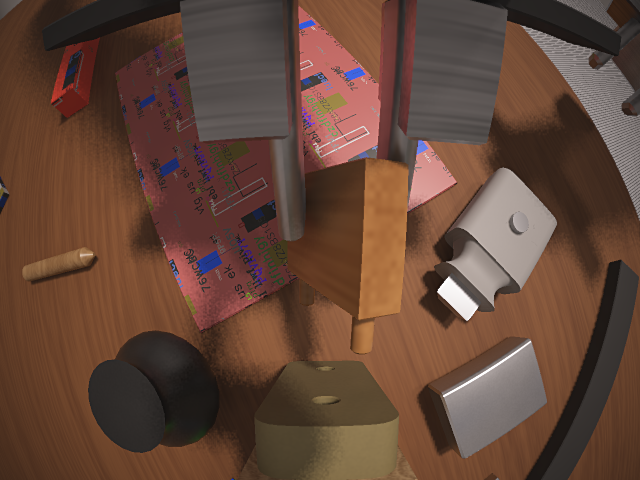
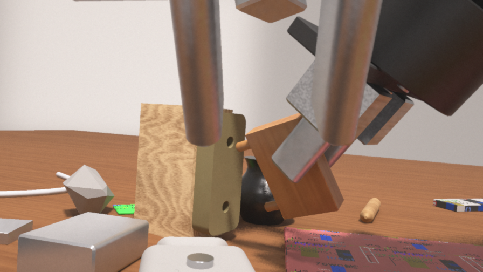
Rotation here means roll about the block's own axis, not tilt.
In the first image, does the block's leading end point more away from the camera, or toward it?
away
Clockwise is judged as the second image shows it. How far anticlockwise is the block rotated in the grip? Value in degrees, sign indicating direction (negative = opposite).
23
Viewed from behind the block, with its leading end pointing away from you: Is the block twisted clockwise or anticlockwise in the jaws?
anticlockwise
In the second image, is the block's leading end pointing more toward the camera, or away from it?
away
